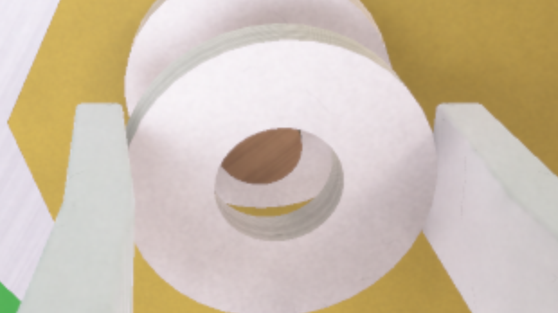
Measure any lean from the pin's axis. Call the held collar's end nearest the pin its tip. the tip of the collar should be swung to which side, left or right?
right

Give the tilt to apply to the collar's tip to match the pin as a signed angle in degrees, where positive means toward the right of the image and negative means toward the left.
+9.6°

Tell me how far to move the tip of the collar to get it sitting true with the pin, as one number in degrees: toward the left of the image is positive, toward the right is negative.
-9.6°

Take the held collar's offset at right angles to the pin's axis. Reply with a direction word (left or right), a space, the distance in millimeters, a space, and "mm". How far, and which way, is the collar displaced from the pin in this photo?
right 1.7 mm

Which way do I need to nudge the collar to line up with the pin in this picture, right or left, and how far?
Left, 1.7 mm

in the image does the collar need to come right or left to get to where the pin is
left
